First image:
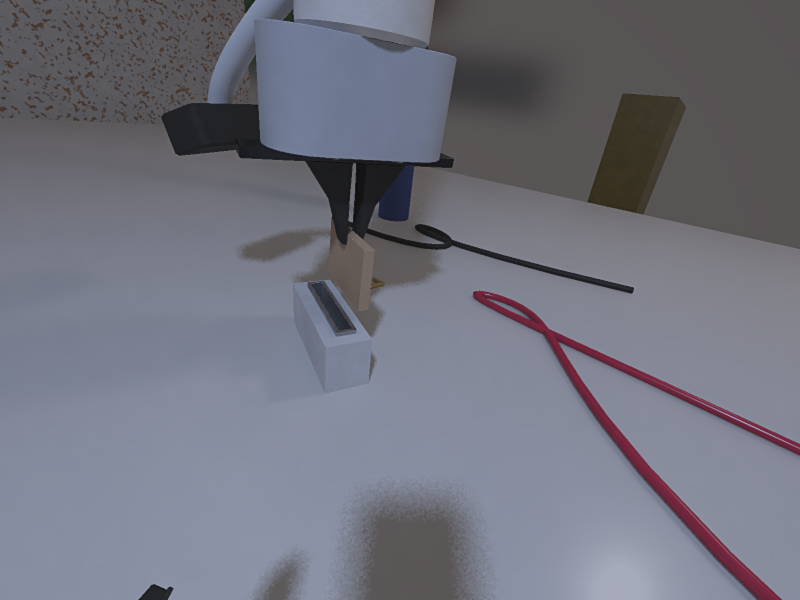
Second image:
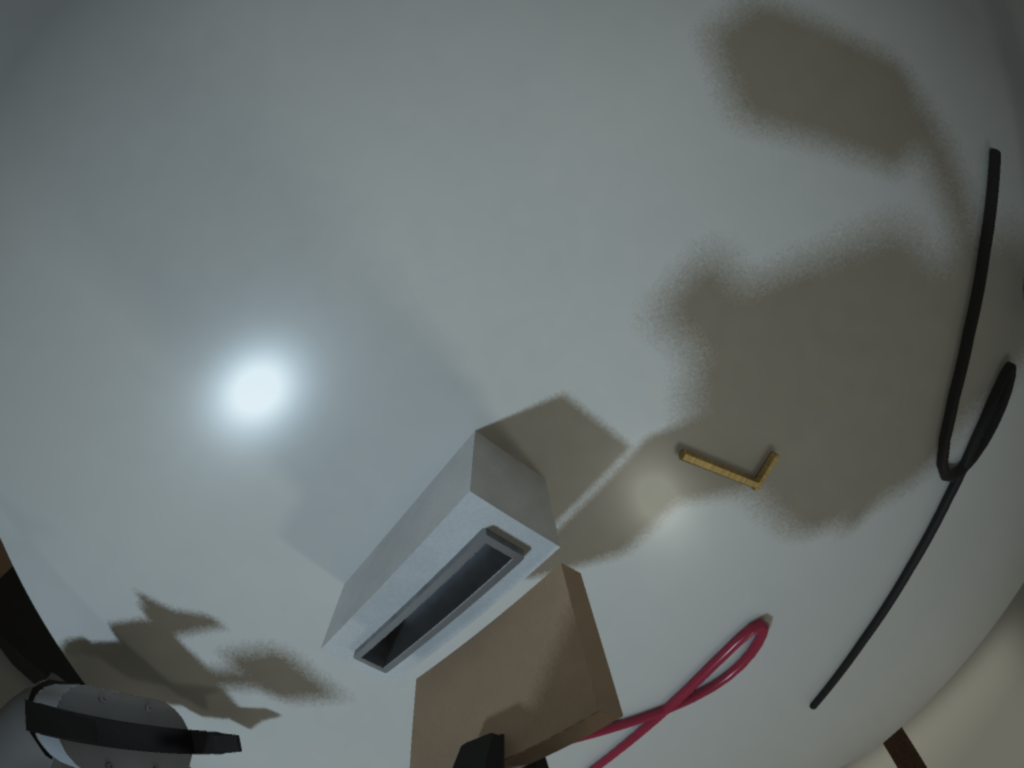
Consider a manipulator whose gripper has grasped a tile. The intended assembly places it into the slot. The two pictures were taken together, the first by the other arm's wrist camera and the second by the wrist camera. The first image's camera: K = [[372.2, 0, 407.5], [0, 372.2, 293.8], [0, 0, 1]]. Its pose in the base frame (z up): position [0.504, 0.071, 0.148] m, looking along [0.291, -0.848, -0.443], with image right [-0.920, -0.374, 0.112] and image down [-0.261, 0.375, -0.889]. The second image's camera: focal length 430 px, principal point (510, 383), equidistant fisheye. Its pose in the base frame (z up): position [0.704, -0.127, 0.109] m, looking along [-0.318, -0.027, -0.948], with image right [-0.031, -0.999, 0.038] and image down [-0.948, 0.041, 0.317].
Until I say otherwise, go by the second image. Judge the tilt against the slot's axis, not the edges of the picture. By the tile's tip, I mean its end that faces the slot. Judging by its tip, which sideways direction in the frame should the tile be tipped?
Right
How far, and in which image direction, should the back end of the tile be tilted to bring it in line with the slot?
2° to the left
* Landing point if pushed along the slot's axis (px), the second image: (488, 623)
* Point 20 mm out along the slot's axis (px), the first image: (330, 274)
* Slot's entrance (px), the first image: (329, 303)
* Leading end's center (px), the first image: (346, 289)
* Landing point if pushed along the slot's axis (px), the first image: (346, 294)
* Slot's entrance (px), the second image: (425, 618)
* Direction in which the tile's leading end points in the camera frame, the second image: [-0.08, -0.33, 0.94]
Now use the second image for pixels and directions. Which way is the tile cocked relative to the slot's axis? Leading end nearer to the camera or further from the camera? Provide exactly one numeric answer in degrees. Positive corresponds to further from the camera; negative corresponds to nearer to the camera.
-1
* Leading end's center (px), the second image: (488, 635)
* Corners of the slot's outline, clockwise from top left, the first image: (310, 283), (321, 282), (352, 328), (339, 330)
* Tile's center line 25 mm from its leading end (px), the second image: (493, 719)
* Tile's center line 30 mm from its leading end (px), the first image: (350, 245)
